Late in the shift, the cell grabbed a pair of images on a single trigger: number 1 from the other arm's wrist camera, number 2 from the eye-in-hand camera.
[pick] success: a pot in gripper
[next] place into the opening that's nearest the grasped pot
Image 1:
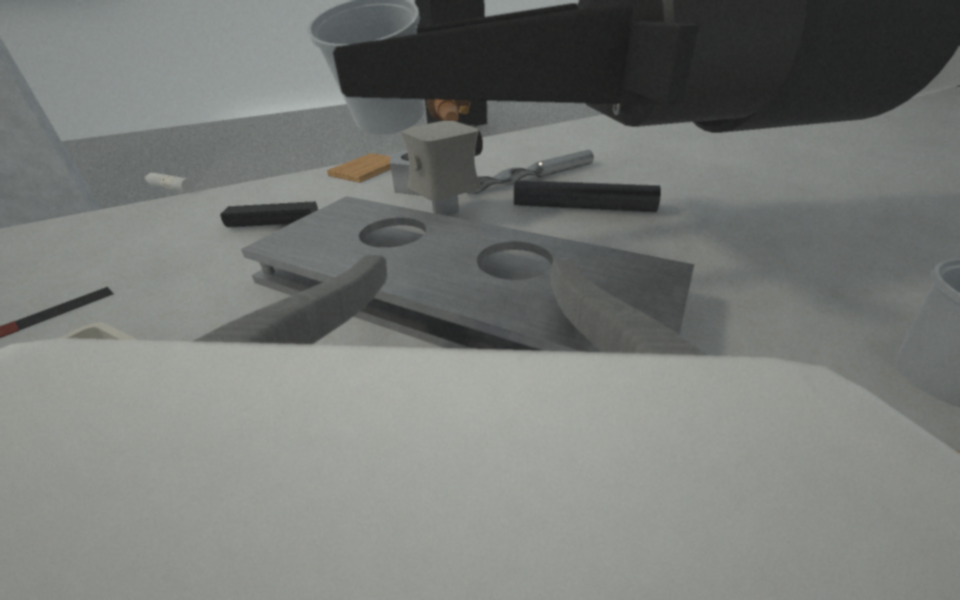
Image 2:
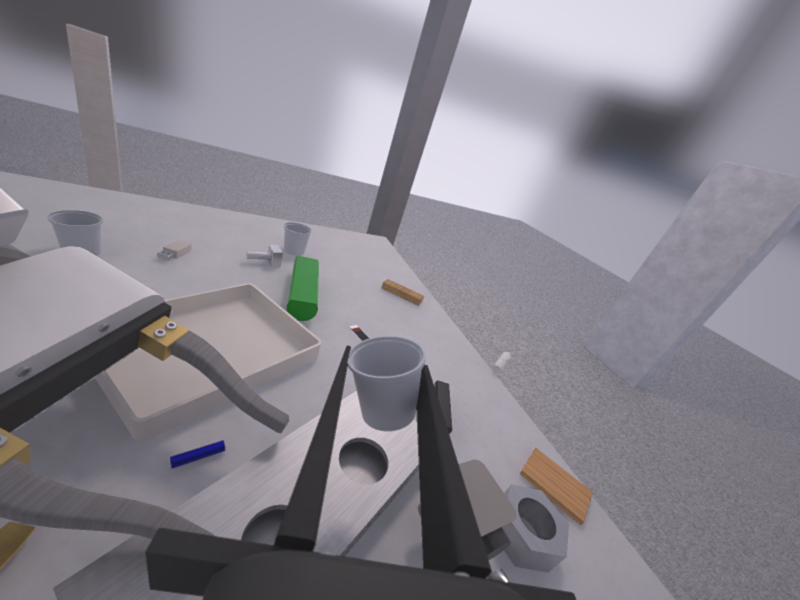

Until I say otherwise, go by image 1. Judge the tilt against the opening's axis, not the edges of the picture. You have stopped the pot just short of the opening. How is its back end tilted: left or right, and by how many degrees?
Left, 7.5°
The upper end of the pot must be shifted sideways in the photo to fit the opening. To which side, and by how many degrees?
Right, 7.5°
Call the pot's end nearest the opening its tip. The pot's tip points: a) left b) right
b
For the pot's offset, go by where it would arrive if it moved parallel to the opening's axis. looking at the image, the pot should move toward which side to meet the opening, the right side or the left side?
the left side
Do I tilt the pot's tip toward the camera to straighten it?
Yes.
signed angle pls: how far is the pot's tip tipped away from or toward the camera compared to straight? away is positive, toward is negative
+18.6°
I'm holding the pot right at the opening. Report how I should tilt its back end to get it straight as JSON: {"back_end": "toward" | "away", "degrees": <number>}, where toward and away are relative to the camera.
{"back_end": "away", "degrees": 18.6}
